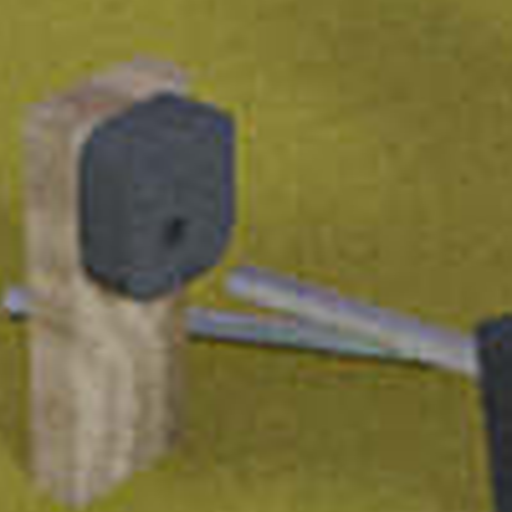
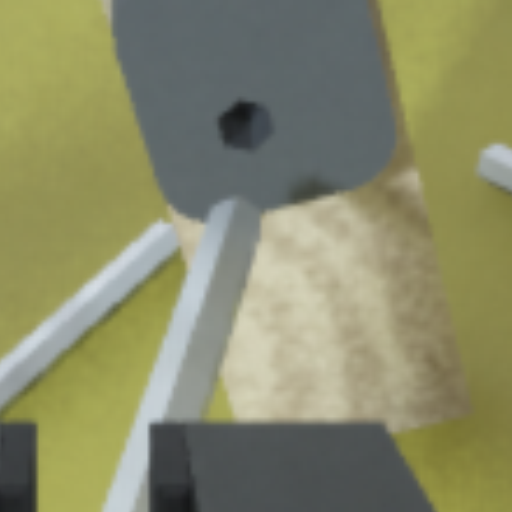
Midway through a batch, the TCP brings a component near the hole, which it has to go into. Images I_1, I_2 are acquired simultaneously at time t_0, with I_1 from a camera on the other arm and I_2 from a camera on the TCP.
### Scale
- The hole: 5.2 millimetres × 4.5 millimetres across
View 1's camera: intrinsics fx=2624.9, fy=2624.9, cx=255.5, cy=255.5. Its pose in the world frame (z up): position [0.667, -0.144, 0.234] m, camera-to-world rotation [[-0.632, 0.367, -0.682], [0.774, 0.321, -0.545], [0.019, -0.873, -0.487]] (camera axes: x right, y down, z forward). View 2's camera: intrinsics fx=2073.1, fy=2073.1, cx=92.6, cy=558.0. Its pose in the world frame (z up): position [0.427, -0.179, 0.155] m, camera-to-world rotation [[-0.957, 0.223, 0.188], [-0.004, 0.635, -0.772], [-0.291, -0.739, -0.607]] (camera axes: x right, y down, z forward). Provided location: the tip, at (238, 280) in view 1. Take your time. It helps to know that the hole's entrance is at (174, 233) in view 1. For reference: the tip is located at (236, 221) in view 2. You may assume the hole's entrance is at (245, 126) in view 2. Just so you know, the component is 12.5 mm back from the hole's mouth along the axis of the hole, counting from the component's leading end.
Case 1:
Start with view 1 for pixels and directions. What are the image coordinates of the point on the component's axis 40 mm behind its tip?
(467, 357)
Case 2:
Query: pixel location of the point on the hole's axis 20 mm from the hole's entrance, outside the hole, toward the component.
(294, 283)
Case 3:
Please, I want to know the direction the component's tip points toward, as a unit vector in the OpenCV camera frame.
[-0.67, -0.22, 0.71]
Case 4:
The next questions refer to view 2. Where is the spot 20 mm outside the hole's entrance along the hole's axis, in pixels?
(259, 247)
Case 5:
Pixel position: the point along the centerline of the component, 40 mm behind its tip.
(158, 459)
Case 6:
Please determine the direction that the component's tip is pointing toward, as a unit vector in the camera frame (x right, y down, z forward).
[0.19, -0.53, 0.83]
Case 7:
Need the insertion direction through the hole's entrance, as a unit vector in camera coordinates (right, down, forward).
[0.00, -0.64, 0.77]
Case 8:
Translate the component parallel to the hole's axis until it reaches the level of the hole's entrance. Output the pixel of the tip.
(229, 147)
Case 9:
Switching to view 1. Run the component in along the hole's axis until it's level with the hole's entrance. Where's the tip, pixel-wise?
(164, 249)
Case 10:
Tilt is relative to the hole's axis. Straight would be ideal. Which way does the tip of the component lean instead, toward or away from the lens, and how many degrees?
Away from the lens, 12°
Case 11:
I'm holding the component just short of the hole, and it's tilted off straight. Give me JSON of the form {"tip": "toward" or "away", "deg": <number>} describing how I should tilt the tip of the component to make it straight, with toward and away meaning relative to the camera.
{"tip": "toward", "deg": 12}
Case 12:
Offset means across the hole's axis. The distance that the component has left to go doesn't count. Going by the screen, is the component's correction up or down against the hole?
The correction is up on the screen.
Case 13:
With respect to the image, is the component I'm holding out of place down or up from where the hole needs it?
down
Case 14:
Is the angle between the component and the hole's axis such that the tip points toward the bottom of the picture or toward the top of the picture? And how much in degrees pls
down, 3°
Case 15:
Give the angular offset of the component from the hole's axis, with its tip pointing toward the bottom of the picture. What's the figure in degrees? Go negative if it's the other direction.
+3
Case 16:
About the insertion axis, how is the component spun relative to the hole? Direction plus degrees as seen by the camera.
CW 17°
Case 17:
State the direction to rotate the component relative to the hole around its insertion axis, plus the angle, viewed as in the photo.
counterclockwise, 17°
